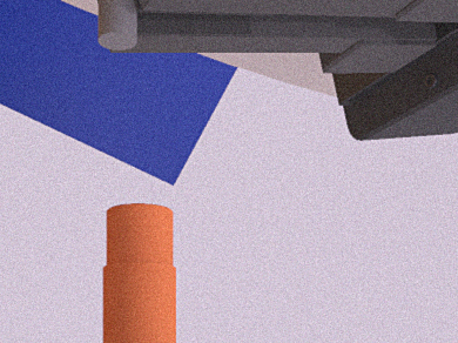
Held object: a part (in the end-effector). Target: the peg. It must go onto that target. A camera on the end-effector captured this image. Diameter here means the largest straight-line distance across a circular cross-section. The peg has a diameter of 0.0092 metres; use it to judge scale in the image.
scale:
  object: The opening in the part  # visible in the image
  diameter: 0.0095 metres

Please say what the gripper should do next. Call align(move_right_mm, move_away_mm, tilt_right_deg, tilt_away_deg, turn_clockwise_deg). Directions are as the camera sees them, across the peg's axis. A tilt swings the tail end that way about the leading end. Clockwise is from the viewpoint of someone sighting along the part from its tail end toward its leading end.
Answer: align(-5.3, 7.2, 0, 0, 0)
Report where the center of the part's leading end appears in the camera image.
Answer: (139, 211)
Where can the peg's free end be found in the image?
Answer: (117, 41)
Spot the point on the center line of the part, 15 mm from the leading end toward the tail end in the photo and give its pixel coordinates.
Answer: (139, 276)
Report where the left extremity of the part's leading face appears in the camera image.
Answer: (106, 210)
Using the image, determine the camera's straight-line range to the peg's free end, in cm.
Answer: 18.7 cm
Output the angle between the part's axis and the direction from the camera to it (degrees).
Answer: 77
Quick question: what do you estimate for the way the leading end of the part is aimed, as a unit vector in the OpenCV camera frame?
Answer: [0.00, -1.00, 0.04]
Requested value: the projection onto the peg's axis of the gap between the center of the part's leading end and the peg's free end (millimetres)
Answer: 42.4
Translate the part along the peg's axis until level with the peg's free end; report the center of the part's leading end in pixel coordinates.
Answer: (140, 27)
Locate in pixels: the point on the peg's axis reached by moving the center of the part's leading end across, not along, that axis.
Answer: (116, 217)
